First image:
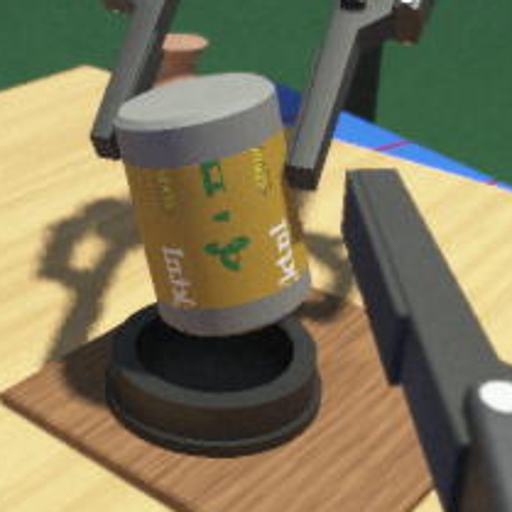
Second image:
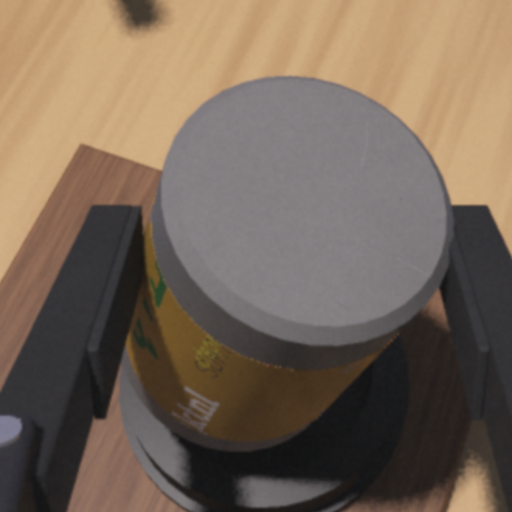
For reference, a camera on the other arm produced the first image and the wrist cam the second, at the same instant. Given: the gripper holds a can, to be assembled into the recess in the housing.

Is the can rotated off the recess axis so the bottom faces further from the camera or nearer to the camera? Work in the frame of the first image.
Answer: Nearer

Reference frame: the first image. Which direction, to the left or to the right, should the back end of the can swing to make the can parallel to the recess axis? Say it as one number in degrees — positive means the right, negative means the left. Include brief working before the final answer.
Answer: Bottom at (236, 300)
50 mm back along its center line: (200, 135)
If it were straight, that would be at (244, 137)
The difference has a component of 44.5 px to the left
At about 3.77 px/mm, that's 44.5 / 3.77 = 11.8 mm
Its back end leans asin(11.8 / 50) = 14° that way, so its bottom points to the right
Answer: 14

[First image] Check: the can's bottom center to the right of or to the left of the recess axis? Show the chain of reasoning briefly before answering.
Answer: Bottom at (236, 300), recess at (214, 345)
Gap along the axis ≈ 15.5 mm
Pushed straight in, it lands at (234, 347)
Its miss has a component of 19.8 px to the right
Scale that way ≈ 3.47 px/mm
Offset = 19.8 / 3.47 = 5.7 mm
Answer: Right
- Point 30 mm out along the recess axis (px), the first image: (218, 254)
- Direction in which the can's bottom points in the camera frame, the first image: [0.21, 0.93, 0.30]
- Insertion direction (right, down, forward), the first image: [-0.02, 0.92, 0.39]
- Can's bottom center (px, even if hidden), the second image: (232, 341)
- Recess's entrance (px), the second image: (262, 362)
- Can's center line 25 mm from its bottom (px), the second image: (260, 292)
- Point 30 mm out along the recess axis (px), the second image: (258, 305)
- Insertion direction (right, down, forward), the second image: [0.00, 0.49, 0.87]
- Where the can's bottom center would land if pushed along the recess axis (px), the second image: (236, 368)
